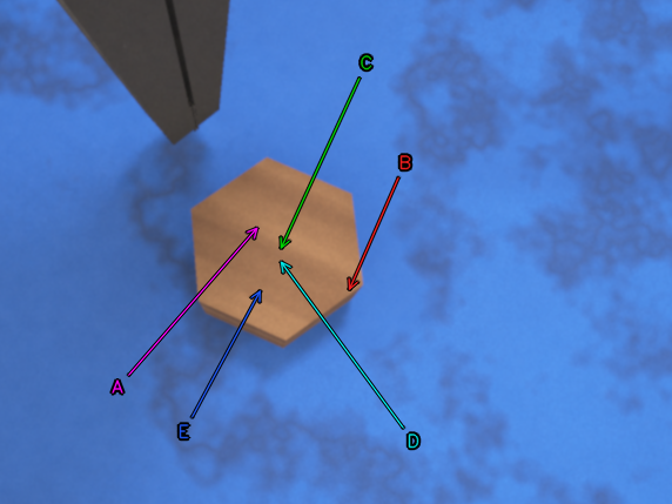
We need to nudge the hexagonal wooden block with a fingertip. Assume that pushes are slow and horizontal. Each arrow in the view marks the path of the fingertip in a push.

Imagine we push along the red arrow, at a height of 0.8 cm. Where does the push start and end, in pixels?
From [398, 177] to [349, 288]

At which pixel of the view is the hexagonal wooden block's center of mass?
[275, 256]

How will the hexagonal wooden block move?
It slides, and turns clockwise by about 35° (seen from above).
